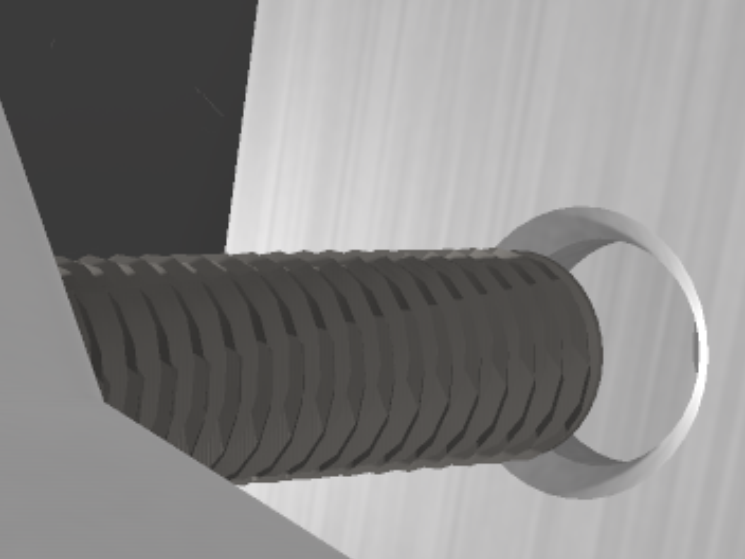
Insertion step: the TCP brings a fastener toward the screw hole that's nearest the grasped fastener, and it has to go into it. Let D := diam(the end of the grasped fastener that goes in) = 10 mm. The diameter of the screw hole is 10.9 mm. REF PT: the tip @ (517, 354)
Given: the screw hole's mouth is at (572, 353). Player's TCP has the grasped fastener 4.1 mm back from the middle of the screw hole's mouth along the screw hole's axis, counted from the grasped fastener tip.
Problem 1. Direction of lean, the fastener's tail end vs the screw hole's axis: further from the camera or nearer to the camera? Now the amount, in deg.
0 degrees

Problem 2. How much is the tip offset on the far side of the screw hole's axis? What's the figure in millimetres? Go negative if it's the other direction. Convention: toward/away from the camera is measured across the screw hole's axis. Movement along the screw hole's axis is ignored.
0
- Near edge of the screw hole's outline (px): (676, 349)
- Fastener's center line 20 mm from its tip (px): (167, 373)
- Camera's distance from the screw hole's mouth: 9.1 cm
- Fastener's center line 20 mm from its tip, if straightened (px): (169, 367)
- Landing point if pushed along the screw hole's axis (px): (580, 351)
